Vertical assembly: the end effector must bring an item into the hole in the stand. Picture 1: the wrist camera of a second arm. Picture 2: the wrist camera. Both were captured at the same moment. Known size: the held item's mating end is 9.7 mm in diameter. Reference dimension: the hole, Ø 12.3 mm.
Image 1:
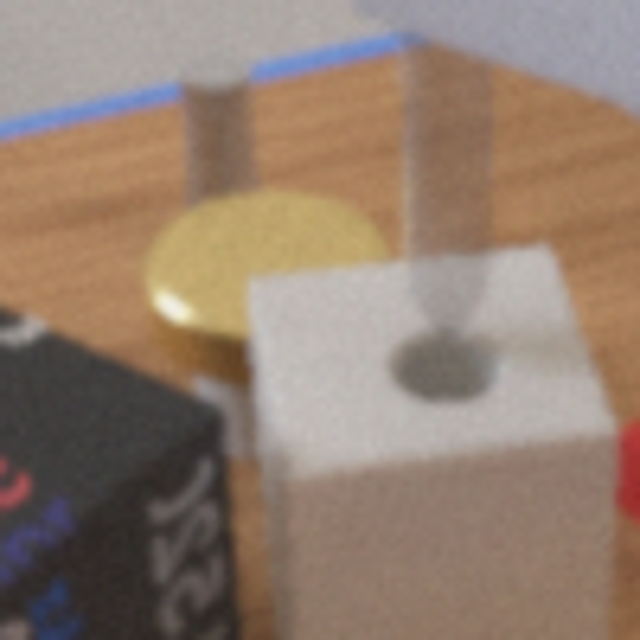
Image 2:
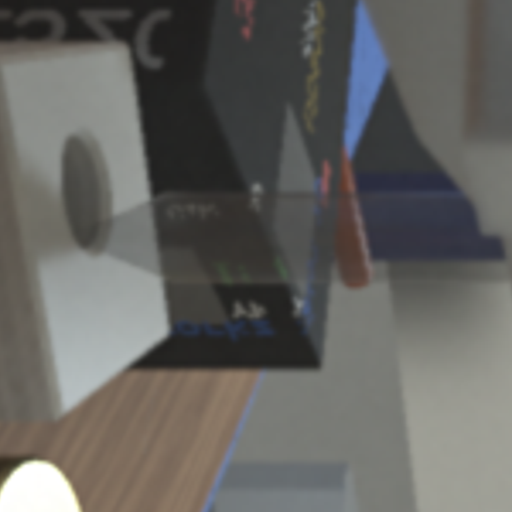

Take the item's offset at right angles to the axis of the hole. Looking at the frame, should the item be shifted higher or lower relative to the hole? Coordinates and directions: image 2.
Higher
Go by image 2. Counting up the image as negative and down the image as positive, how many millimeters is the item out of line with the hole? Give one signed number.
+4.9 mm
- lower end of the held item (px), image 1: (447, 337)
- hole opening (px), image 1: (447, 364)
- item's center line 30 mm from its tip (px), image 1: (447, 121)
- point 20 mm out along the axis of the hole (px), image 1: (446, 223)
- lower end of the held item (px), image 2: (93, 237)
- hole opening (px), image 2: (88, 192)
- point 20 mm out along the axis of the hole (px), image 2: (266, 192)
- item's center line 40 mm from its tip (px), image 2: (447, 237)
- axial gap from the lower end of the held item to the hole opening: 0.2 mm
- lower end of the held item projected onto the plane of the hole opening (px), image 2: (92, 237)
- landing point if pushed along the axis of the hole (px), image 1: (447, 338)
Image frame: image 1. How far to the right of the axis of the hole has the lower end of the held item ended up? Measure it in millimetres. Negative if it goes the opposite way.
0.1
